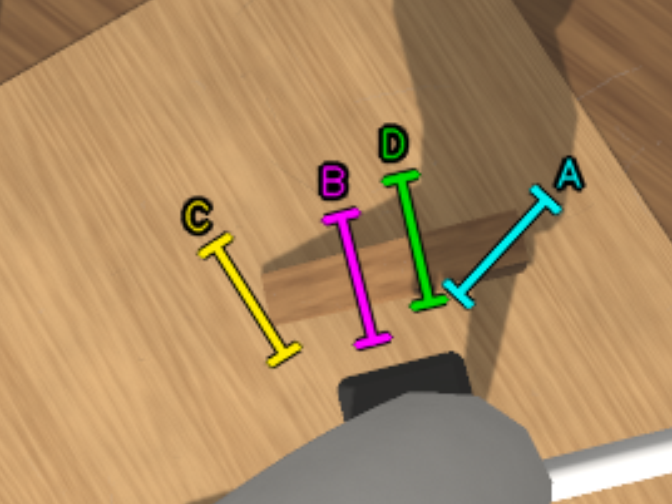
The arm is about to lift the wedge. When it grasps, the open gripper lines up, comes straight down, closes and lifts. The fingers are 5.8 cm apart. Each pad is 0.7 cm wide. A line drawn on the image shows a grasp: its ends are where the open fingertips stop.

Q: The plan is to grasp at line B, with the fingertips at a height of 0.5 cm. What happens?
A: It's held firmly, and lifts cleanly.
